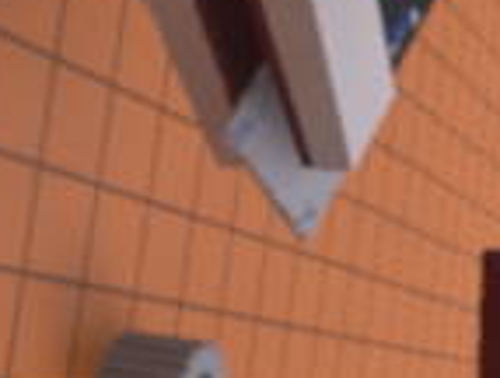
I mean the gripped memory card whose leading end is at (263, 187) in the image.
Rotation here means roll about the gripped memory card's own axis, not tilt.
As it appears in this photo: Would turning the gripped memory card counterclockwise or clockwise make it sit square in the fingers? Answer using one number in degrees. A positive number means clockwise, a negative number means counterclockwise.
20
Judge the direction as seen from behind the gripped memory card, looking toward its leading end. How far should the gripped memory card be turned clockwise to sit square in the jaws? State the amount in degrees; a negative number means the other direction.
-20
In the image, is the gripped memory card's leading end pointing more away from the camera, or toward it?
toward
